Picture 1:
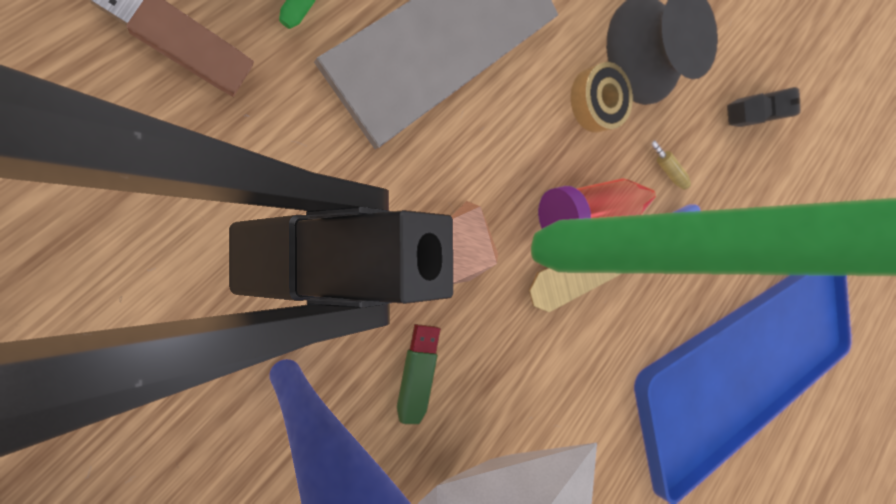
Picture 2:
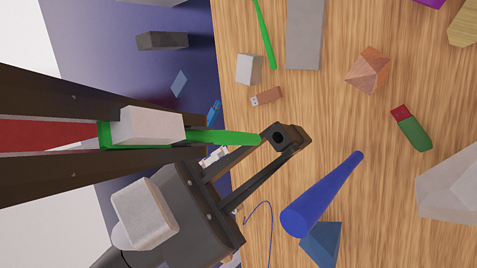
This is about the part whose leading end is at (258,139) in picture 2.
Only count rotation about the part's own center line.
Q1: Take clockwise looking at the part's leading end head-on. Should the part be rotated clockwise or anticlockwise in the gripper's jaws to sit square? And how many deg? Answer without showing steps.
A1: 14.5° anticlockwise
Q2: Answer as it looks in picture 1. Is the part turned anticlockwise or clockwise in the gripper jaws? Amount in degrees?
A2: 14.5° anticlockwise
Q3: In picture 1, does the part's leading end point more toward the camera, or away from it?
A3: Away
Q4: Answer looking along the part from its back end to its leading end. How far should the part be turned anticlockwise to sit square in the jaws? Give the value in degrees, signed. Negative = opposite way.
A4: -14.5
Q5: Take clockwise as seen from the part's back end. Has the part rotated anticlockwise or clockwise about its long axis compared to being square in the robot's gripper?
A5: Anticlockwise
